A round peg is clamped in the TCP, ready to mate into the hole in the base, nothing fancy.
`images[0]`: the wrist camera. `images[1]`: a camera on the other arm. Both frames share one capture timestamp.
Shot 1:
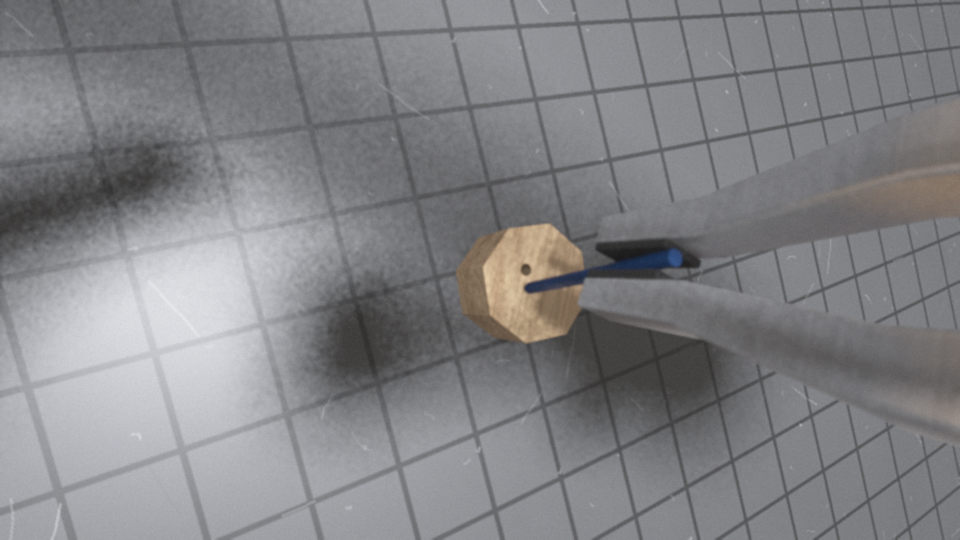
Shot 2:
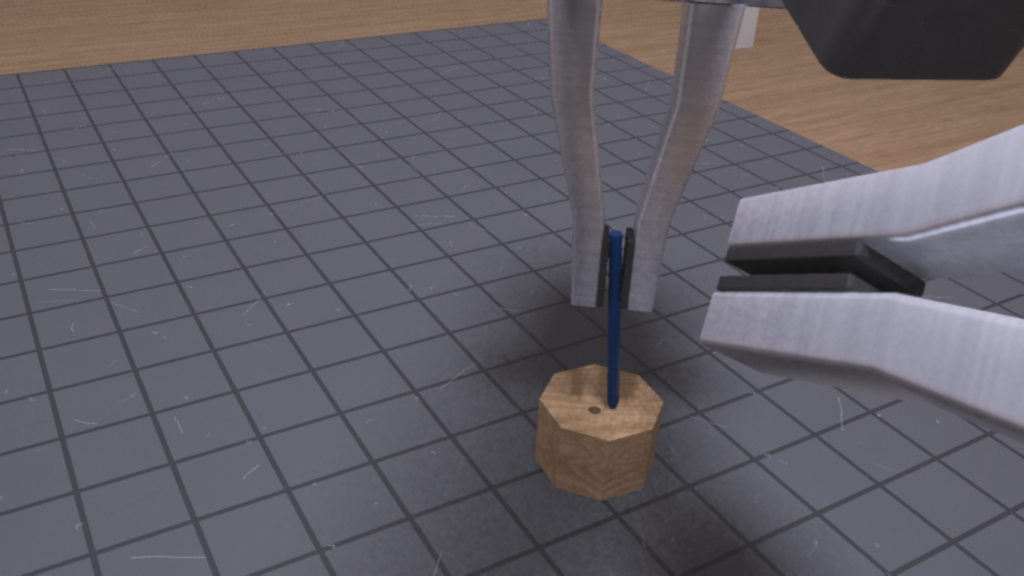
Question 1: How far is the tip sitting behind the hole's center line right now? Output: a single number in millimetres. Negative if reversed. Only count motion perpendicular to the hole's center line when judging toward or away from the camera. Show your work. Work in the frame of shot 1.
Shot 1: tip at (526, 288), hole at (526, 269)
Shot 2: tip at (612, 407), hole at (594, 410)
Let g be the gap along the axis, d the offset away from shot 1's camera, and s the offset downward in shot 1
s ≈ 6.7 mm
In shot 1 it looks -0.6 mm out along the axis: 0.48 g + 0.88 d - 0.03 s = -0.6
In shot 2 it looks 1.8 mm out along the axis: 0.79 g + 0.53 d + 0.29 s = 1.8
Solving: g = 0.2 mm, d = -0.6 mm
So: -0.6
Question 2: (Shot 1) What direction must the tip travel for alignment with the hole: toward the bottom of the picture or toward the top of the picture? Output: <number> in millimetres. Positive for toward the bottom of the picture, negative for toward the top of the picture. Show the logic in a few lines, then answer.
Tip at (526, 288), hole at (526, 269)
Gap along the axis ≈ 0.3 mm
Pushed straight in, it lands at (526, 288)
Its miss has a component of 18.9 px toward the bottom of the picture
Scale that way ≈ 2.81 px/mm
Offset = 18.9 / 2.81 = 6.7 mm
So: -6.7
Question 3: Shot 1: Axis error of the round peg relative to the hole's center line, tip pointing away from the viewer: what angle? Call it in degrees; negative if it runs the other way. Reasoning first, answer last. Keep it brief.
Tip at (526, 288)
50 mm back along its center line: (621, 269)
If it were straight, that would be at (617, 285)
The difference has a component of 5.5 px away from the viewer
At about 3.06 px/mm, that's 5.5 / 3.06 = 1.8 mm
Its tail end leans asin(1.8 / 50) = 2° that way, so its tip points toward the viewer
So: -2
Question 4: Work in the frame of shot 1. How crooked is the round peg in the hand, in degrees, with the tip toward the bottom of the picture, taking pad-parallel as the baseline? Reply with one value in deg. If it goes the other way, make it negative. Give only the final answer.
+5
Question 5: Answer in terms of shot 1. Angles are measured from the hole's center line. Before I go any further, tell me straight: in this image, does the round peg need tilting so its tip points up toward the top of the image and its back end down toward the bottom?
Yes
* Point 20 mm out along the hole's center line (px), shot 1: (556, 266)
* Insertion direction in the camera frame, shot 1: [-0.39, 0.05, 0.92]
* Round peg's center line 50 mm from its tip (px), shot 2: (614, 284)
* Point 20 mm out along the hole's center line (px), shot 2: (600, 363)
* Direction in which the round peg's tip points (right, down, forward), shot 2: [0.04, 0.86, 0.50]
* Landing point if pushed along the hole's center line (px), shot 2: (612, 407)
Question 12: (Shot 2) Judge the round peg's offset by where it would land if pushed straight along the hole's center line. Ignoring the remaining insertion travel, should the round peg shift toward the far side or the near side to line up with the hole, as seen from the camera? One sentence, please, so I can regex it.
It should shift toward the near side.
